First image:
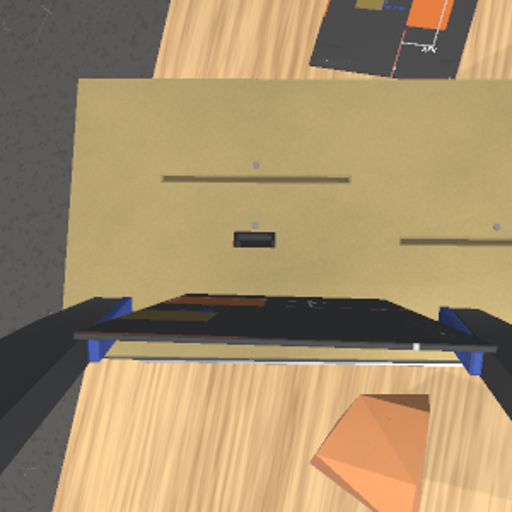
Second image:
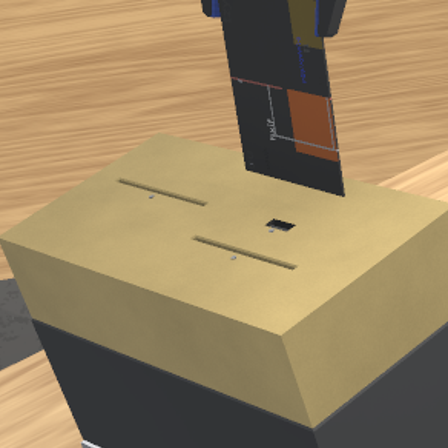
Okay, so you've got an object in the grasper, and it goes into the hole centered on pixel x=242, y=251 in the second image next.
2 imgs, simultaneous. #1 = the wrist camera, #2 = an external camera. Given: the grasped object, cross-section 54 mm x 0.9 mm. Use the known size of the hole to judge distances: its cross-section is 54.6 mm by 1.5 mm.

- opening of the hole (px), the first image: (255, 178)
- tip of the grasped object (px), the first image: (285, 297)
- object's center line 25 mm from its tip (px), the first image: (285, 305)
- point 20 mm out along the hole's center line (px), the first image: (252, 154)
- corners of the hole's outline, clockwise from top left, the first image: (165, 175), (346, 176), (346, 181), (165, 180)
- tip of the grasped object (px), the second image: (294, 183)
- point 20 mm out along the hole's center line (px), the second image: (225, 201)
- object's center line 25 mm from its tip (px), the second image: (283, 115)
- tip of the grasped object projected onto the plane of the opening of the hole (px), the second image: (298, 196)
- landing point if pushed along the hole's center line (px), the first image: (285, 300)
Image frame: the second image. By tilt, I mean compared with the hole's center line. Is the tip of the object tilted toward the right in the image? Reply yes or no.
no
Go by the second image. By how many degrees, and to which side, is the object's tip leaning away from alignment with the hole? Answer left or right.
9 degrees, left
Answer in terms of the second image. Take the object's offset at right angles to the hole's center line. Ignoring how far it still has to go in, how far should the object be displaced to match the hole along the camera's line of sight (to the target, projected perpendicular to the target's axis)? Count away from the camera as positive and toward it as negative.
-27 mm
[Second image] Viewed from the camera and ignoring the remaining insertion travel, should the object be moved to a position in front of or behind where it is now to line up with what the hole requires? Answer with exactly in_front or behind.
in_front
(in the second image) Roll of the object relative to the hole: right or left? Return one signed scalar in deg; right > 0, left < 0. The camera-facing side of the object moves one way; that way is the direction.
-1
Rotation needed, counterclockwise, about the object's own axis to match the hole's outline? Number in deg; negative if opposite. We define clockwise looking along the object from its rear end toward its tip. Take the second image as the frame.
1
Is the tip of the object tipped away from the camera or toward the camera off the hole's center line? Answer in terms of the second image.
toward
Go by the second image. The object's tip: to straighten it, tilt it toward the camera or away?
Away, by 6°.
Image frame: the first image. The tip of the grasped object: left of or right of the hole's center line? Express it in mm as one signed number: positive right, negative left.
9
